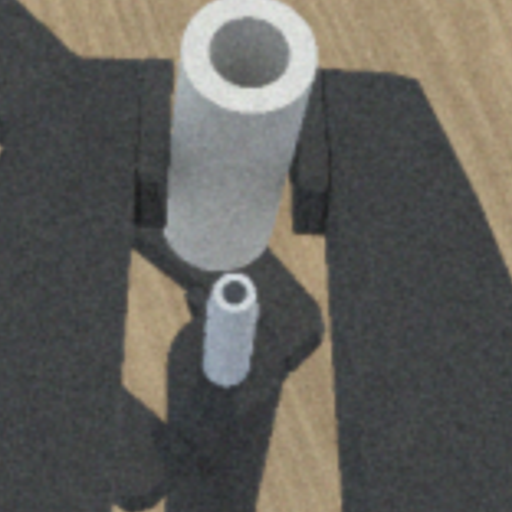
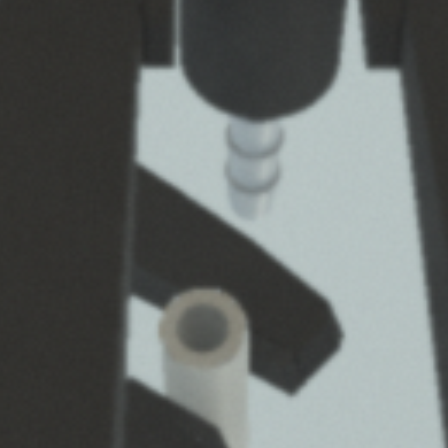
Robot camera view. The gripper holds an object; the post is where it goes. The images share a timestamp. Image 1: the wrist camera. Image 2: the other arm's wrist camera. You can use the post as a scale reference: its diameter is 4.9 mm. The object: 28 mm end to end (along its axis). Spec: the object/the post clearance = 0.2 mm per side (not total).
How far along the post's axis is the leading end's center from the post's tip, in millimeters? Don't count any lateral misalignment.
25.2 mm
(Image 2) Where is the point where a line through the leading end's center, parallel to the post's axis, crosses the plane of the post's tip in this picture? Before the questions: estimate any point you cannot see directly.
(205, 194)
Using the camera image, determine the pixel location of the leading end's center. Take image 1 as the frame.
(217, 221)
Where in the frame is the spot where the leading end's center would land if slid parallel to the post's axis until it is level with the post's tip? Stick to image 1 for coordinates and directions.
(209, 325)
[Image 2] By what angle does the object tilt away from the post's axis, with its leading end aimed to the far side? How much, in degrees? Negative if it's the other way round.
-1.5
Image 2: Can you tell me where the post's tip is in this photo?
(250, 201)
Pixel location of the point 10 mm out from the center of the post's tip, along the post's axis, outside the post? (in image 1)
(238, 253)
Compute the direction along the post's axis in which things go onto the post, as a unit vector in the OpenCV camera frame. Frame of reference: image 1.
[-0.03, 0.43, 0.90]
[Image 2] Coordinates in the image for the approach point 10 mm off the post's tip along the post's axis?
(247, 257)
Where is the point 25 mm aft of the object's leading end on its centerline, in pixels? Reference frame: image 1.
(245, 72)
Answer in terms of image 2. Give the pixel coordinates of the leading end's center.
(202, 328)
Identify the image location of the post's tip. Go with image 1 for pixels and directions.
(234, 292)
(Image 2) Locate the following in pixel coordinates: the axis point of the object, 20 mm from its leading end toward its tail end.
(207, 410)
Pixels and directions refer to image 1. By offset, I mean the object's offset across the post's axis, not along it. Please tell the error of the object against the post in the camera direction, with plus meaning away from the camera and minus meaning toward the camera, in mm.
-3.5 mm
